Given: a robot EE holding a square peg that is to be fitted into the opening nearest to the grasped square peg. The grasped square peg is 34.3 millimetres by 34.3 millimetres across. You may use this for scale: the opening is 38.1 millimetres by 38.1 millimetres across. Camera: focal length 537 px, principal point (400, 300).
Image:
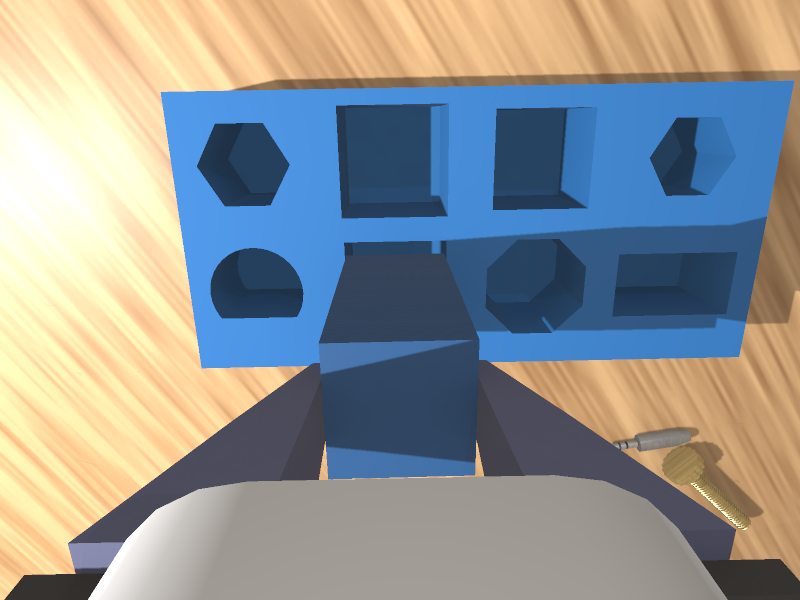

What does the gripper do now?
It's lined up and straight, so slide it straight in.
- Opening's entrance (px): (396, 290)
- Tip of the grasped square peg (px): (396, 300)
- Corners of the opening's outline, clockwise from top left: (344, 242), (446, 240), (445, 335), (348, 337)
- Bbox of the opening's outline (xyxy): [344, 240, 446, 337]
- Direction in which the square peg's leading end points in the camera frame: [-0.02, -0.32, 0.95]
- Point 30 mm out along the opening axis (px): (396, 317)
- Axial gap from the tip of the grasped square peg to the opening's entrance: 12 mm
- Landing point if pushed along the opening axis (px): (396, 290)
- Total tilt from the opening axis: 0 degrees
